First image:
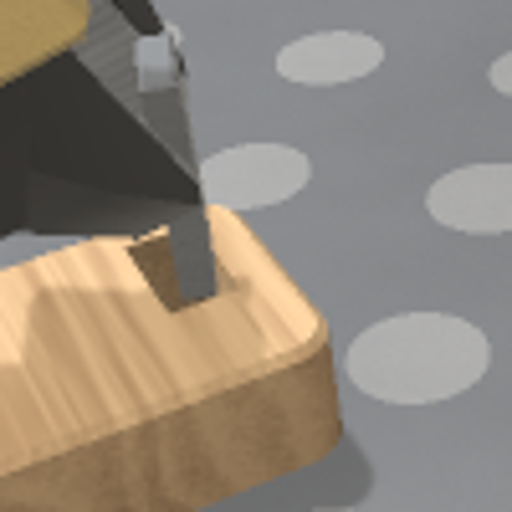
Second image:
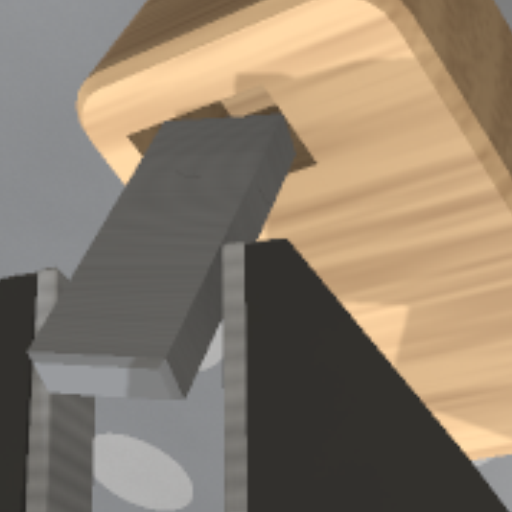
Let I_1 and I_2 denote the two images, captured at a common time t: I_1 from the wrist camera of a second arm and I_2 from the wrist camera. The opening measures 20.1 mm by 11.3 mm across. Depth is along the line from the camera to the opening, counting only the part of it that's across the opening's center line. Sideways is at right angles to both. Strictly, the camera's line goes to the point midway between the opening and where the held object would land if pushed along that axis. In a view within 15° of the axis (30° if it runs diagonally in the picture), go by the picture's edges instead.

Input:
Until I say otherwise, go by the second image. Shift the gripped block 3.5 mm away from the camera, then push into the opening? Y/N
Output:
No. Tilt the gripped block's back end 2° left, pivoting on its tip. Twist it 18° counterclockwise, as seen from its back end. Then make that move, and guide it straight in.
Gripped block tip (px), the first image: (198, 271)
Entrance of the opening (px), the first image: (181, 267)
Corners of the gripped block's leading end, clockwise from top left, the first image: (182, 248), (208, 244), (214, 296), (187, 300)
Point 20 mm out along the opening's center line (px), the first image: (158, 154)
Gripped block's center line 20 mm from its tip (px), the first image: (176, 161)
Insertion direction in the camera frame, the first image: [0.08, 0.83, 0.55]
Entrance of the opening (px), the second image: (219, 149)
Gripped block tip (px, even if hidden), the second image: (231, 133)
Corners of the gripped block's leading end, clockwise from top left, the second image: (173, 122), (280, 115), (290, 145), (184, 150)
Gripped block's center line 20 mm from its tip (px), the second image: (168, 255)
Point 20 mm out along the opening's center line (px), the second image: (148, 269)
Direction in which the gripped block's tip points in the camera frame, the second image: [0.35, -0.57, 0.74]
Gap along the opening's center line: 0.4 mm
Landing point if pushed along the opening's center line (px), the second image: (232, 131)
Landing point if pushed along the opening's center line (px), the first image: (198, 274)
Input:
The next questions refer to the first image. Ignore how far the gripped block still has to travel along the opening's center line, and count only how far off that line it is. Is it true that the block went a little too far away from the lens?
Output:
No
